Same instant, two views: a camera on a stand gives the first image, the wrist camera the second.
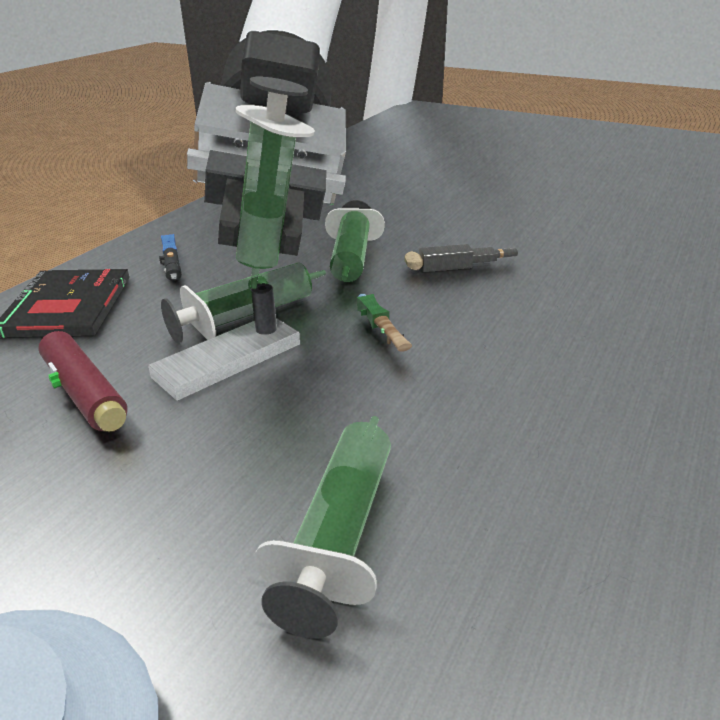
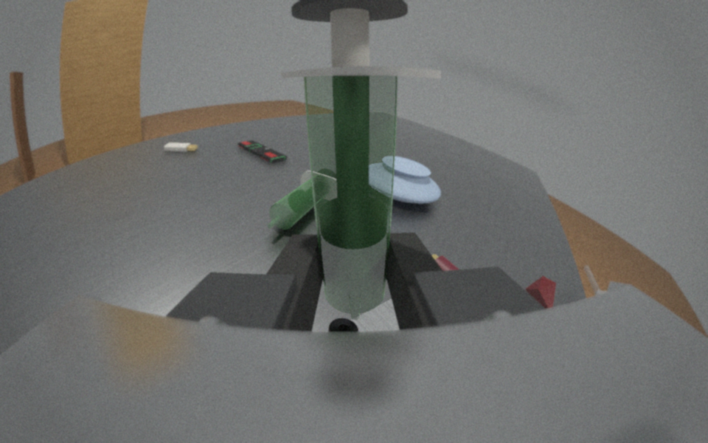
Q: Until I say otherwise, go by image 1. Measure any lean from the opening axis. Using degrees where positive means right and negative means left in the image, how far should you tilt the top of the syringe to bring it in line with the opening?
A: -12.2°
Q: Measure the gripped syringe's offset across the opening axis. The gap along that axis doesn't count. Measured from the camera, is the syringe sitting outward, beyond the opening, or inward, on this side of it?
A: Inward
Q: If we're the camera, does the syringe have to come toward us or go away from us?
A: away from us
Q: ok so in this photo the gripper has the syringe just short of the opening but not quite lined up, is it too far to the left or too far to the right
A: too far to the left
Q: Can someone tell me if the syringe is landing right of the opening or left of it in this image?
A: It's landing left of it.
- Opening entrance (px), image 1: x=261, y=288
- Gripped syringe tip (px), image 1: x=253, y=287
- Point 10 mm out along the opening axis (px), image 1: x=260, y=270
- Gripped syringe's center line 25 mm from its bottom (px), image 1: x=259, y=242
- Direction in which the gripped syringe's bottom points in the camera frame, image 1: [-0.20, 0.83, 0.52]
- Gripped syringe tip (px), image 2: x=355, y=316
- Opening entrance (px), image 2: x=343, y=329
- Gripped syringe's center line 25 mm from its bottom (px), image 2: x=354, y=271
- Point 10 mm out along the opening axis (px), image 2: x=348, y=313
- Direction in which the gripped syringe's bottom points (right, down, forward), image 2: [0.02, 0.84, 0.54]
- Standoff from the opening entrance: 3.0 mm
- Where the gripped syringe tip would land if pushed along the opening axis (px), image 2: x=353, y=321
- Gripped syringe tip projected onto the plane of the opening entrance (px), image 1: x=253, y=292
